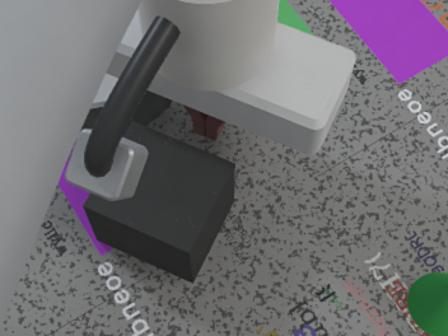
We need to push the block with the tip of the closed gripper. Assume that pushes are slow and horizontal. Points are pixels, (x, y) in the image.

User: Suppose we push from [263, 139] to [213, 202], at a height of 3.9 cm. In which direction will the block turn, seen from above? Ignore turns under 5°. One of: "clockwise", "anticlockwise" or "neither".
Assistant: clockwise
